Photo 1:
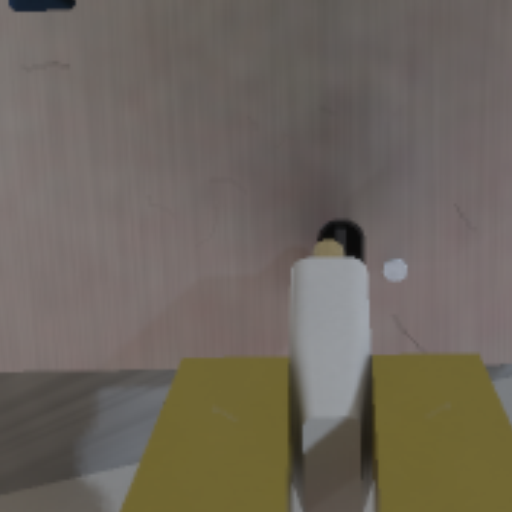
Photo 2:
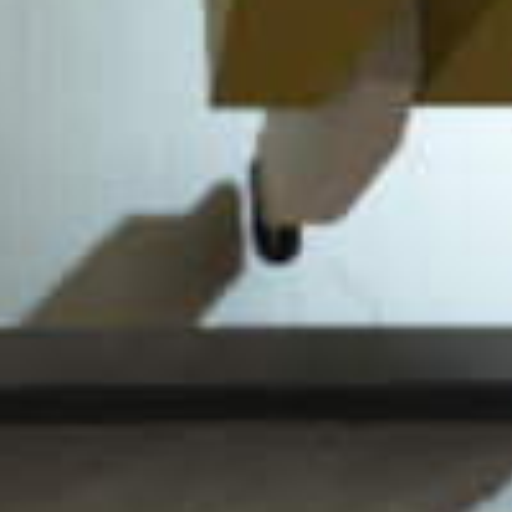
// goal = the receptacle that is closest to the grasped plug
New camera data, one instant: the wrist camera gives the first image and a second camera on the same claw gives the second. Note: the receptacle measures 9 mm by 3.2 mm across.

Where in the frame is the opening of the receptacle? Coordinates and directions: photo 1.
(341, 269)

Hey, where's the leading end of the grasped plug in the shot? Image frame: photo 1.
(329, 281)

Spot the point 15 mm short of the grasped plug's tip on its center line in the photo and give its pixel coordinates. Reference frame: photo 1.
(331, 391)

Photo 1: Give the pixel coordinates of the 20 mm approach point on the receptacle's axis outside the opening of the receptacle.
(345, 414)

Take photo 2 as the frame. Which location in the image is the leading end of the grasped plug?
(273, 177)

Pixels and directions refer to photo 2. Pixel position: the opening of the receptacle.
(275, 207)

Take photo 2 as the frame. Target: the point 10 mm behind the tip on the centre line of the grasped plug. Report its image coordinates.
(314, 117)

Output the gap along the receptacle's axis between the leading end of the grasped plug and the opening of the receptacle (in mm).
3.3

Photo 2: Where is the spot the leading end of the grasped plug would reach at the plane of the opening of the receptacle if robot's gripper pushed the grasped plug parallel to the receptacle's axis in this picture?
(261, 196)

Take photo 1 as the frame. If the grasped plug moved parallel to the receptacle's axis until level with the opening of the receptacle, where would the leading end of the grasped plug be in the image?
(328, 260)

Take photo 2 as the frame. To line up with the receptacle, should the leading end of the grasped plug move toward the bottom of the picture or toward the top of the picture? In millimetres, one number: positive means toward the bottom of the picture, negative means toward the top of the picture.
0.9

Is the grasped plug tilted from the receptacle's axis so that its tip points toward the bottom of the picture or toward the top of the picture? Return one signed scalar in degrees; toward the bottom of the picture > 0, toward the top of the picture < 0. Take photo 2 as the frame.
0
